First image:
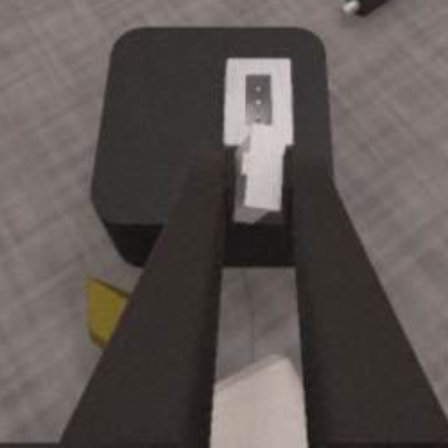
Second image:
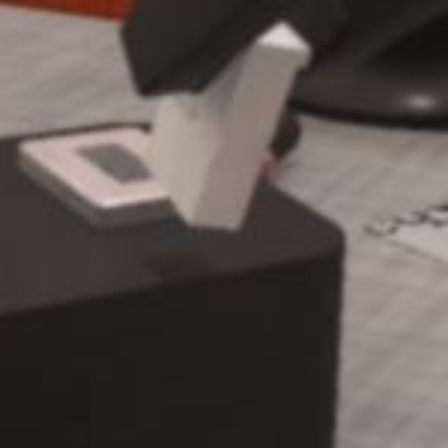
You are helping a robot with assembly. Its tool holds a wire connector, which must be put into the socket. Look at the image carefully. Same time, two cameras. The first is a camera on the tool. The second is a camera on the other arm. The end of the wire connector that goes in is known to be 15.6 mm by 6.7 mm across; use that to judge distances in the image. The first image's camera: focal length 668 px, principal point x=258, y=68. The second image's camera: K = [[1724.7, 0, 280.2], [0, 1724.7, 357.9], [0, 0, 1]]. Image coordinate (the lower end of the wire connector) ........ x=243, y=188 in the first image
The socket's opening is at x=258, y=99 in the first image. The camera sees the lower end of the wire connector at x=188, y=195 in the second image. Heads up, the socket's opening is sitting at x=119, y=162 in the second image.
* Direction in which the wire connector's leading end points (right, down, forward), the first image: [-0.22, 0.36, 0.91]
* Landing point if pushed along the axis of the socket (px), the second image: x=188, y=232

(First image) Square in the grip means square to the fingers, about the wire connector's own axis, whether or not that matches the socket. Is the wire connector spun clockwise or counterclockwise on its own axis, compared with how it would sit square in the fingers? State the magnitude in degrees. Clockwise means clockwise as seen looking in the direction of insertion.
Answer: Clockwise, 5.2°
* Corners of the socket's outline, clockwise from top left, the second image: x=69, y=148, x=117, y=142, x=170, y=176, x=120, y=184
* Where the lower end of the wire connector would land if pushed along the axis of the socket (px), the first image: x=243, y=195
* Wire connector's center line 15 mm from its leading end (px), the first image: x=257, y=174
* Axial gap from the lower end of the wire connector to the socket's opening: 4.6 mm

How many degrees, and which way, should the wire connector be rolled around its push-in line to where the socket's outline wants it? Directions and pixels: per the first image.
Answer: 3.8° counterclockwise.

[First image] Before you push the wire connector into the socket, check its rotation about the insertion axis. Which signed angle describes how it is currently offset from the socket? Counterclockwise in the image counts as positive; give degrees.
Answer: -3.8°
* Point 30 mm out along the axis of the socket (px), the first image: x=258, y=30

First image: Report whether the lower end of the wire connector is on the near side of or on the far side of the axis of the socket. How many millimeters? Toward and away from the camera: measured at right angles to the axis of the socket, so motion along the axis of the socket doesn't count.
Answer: Near side, 26.7 mm

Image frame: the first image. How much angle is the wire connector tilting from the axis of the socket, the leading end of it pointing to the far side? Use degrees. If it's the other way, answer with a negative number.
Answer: 12.2

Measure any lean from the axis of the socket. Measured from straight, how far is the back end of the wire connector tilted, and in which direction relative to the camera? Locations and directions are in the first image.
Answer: 12.2°, toward the camera

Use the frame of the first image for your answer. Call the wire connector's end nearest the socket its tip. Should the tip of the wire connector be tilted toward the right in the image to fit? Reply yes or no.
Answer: yes

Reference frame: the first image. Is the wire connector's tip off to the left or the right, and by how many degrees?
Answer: The left, 12.5°

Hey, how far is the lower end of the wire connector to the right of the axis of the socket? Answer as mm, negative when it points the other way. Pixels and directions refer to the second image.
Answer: 8.6

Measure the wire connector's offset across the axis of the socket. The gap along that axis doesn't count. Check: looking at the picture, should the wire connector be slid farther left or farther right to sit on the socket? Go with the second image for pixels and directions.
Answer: Farther left
